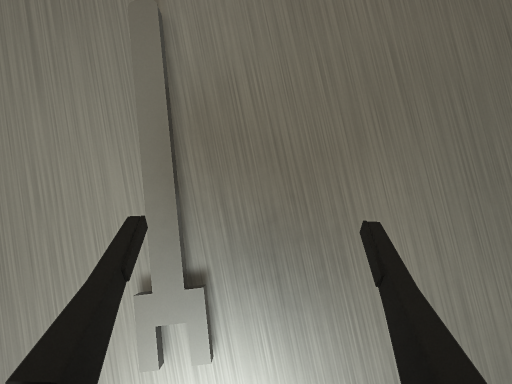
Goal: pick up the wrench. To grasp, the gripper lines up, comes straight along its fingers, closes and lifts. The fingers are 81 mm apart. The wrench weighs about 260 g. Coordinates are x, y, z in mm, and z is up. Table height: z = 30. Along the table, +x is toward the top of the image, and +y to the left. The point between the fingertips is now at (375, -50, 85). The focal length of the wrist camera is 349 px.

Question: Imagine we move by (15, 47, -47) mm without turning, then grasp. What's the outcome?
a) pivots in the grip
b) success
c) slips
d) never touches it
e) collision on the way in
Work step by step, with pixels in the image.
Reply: Open fingertips: (83, 193) and (241, 197)
Their height above the table: 8 mm
Way in: clear.
The fingers overlap it by 5 mm from their tips.
Width at the pads: 16 mm
Once gripped, the pads press on it about 10° from head-on.
Weight: about 260 g
Center of mass: (161, 192)
The pads can hold that.
Answer: b
